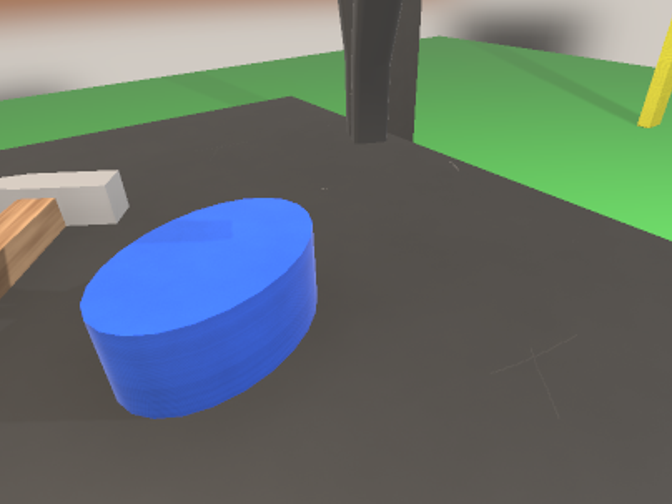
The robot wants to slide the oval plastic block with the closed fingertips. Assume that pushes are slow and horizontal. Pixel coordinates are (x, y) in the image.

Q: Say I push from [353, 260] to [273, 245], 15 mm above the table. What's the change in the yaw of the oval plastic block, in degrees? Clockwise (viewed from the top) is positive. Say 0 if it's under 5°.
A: -21
